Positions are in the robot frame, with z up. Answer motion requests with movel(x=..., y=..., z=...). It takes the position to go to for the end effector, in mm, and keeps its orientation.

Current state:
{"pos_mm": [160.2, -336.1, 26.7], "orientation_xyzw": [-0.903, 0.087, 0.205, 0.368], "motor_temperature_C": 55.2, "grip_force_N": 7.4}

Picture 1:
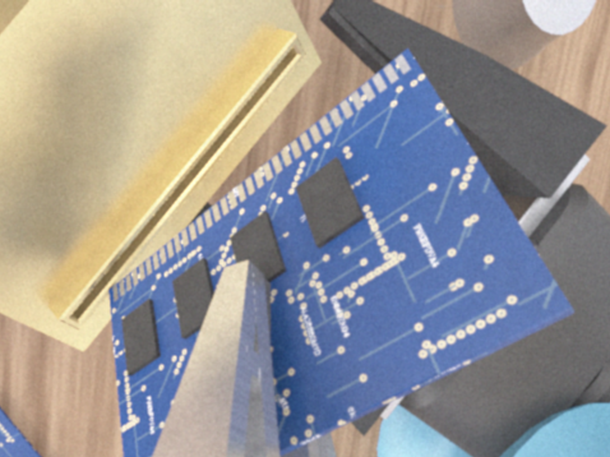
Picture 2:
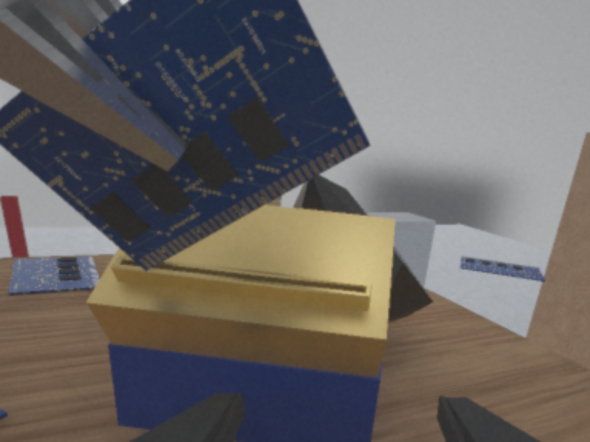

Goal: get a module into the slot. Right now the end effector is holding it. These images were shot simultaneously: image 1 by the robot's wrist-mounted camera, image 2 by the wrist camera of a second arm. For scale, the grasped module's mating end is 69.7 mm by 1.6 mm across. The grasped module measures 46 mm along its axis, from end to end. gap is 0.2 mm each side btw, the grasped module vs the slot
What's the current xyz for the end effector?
[160.2, -336.1, 26.7]
